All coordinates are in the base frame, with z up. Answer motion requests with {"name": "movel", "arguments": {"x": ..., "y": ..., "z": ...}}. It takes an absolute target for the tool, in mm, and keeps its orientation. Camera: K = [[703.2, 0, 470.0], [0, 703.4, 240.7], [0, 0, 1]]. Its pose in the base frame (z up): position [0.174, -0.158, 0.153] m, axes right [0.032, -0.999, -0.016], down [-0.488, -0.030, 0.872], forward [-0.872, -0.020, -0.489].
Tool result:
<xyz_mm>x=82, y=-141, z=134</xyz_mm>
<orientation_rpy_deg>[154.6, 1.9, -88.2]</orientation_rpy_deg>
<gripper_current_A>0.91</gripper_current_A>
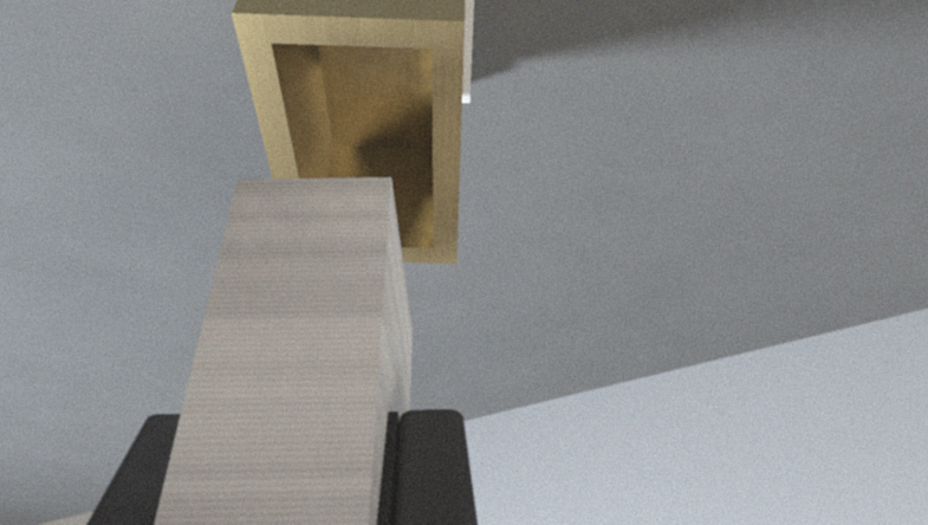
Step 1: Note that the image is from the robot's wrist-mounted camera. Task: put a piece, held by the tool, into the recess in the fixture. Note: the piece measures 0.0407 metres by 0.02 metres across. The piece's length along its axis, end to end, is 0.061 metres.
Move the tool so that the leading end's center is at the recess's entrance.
{"name": "movel", "arguments": {"x": 85, "y": -144, "z": 117}}
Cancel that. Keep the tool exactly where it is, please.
{"name": "movel", "arguments": {"x": 82, "y": -141, "z": 134}}
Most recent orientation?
[154.6, 1.9, -88.2]
